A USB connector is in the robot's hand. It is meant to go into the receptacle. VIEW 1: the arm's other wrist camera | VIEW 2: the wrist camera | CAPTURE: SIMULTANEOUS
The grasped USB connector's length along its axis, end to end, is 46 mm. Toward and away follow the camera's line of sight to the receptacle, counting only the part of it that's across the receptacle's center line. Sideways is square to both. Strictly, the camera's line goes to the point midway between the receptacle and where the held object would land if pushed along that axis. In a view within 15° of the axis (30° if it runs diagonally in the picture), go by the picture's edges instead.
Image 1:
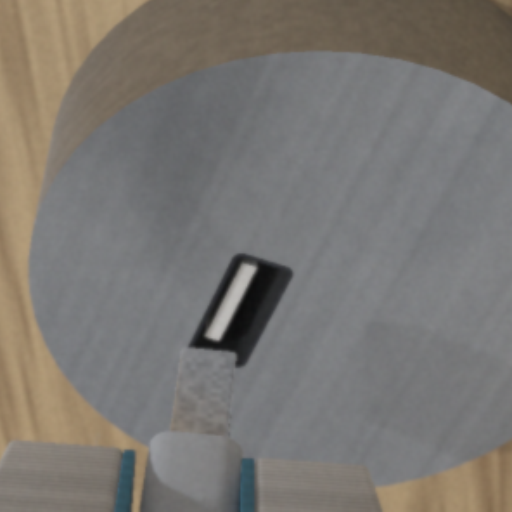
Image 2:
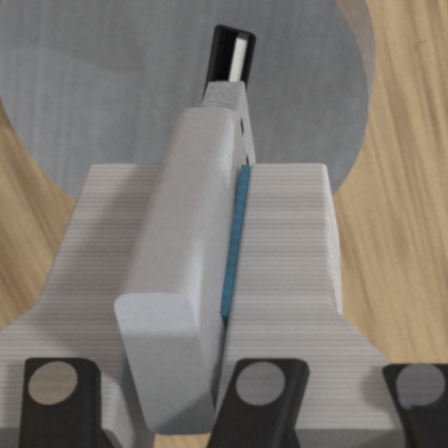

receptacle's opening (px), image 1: [239, 311]
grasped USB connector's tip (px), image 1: [204, 402]
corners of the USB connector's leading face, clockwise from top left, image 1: [181, 344], [236, 350], [227, 457], [174, 451]
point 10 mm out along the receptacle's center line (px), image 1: [235, 396]
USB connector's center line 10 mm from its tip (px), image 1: [193, 495]
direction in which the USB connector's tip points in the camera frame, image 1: [0.07, -0.47, 0.88]
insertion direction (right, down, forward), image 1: [0.03, -0.51, 0.86]
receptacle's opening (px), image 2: [228, 71]
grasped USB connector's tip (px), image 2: [232, 122]
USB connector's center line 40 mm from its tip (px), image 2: [178, 328]
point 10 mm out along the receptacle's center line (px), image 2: [214, 105]
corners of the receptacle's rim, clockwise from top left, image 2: [218, 26], [254, 36], [238, 115], [204, 106]
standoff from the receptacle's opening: 12 mm
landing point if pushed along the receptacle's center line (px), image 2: [248, 80]
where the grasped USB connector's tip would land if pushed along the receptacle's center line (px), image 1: [211, 298]

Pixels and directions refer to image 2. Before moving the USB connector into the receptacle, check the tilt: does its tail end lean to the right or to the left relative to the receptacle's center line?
right

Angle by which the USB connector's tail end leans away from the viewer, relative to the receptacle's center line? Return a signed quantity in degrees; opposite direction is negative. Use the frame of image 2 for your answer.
1

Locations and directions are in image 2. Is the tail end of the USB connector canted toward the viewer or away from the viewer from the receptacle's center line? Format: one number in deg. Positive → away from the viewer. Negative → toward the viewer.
1

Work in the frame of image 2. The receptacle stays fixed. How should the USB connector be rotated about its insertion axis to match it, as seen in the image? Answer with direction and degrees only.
clockwise 17 degrees

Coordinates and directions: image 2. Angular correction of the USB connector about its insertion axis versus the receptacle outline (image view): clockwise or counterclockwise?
clockwise

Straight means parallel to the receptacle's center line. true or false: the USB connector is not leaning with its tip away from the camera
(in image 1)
false
